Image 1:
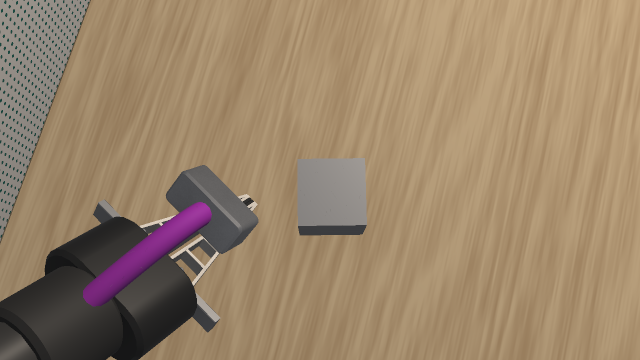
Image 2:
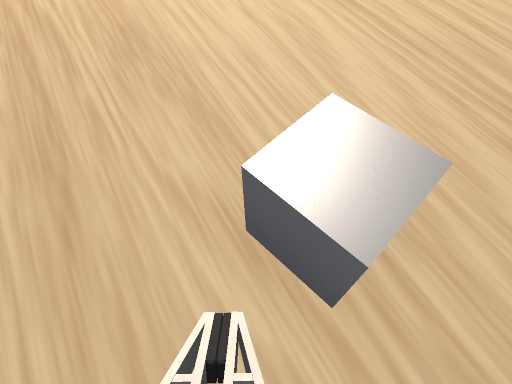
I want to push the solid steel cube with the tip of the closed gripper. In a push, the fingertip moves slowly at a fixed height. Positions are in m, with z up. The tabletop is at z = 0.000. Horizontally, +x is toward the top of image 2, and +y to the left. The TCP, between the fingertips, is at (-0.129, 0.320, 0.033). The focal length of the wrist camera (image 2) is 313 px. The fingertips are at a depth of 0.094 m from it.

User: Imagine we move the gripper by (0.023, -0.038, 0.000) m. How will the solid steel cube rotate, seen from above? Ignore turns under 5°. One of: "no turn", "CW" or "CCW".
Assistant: CCW

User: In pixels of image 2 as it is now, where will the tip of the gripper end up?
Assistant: (339, 250)

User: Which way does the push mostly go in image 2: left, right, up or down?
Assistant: right

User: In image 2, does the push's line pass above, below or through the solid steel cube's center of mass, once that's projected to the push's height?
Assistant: Below it

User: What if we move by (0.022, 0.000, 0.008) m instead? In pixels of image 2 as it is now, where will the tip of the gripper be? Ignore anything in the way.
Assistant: (225, 241)
